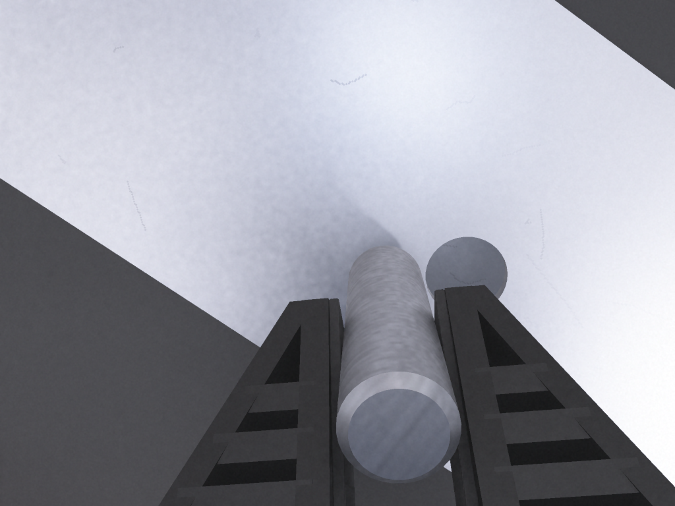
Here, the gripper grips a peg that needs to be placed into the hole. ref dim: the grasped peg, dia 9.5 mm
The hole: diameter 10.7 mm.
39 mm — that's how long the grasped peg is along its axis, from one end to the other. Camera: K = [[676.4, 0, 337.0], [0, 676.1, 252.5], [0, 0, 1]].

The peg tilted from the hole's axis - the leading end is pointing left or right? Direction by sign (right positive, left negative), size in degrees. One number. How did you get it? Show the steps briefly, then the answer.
Leading end at x=384, y=278
30 mm back along its center line: x=394, y=381
If it were straight, that would be at x=383, y=382
The difference has a component of 10.3 px right
At about 11.39 px/mm, that's 10.3 / 11.39 = 0.9 mm
Its rear end leans asin(0.9 / 30) = 2° that way, so its leading end points left
Answer: -2
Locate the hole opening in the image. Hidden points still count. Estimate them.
x=466, y=276
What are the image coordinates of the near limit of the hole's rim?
x=459, y=237
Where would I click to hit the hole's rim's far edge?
x=472, y=313
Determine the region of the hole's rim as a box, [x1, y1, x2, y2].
[425, 236, 507, 314]
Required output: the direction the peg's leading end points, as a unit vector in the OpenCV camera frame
[0.04, -0.26, 0.96]
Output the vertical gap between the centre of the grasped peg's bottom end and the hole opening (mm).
1.8 mm
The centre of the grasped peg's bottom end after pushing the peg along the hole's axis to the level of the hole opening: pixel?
x=385, y=274
